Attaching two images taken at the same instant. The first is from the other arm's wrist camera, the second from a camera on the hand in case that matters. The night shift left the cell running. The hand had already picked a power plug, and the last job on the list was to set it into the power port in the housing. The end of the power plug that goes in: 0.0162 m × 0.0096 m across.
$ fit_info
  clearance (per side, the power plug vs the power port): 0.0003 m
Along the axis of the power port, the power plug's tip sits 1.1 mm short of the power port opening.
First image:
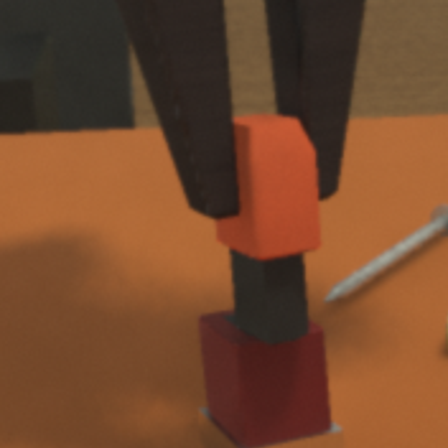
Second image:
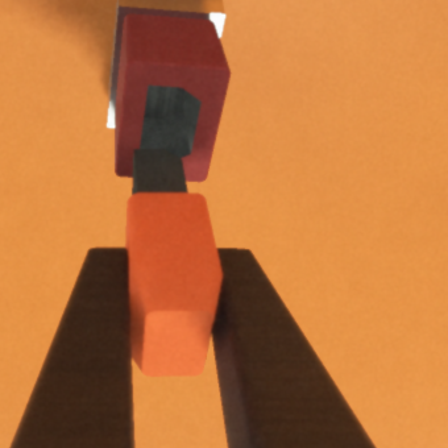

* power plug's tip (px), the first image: (274, 331)
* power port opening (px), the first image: (258, 321)
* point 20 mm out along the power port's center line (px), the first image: (249, 226)
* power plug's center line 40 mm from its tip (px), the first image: (258, 128)
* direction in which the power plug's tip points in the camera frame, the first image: [0.10, 0.97, 0.23]
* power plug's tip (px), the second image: (155, 181)
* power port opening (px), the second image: (169, 127)
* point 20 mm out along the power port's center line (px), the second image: (178, 190)
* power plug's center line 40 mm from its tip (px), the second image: (174, 336)
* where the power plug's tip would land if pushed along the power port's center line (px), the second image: (155, 178)
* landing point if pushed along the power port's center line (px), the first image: (275, 337)

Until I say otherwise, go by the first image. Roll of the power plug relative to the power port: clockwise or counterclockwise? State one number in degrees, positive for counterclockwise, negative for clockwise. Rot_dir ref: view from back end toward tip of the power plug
4

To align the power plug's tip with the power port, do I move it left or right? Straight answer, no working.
left

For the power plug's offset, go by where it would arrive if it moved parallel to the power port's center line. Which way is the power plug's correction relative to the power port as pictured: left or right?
Left

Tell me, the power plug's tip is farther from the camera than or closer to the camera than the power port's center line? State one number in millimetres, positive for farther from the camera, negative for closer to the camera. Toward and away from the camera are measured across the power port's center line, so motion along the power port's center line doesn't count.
-11.9

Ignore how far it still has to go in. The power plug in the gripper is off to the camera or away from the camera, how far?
To the camera, 11.9 mm.
